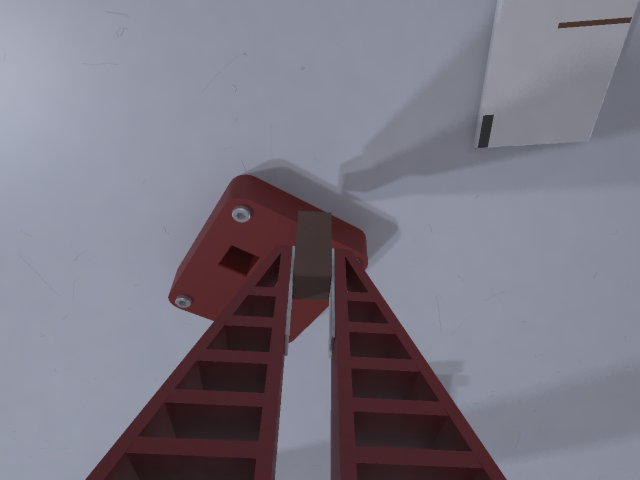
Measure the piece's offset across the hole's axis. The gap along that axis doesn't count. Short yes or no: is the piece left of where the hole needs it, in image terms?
No
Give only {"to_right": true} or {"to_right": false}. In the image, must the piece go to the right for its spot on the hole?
{"to_right": false}
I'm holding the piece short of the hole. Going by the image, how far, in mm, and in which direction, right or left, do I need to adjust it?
21 mm, left
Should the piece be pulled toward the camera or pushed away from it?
pushed
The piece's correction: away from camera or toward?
Away from the camera.
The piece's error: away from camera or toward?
Toward the camera.
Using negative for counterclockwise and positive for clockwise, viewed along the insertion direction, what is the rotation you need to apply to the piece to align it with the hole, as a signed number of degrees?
+28°
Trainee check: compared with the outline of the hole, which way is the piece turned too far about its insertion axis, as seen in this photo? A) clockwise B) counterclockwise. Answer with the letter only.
B
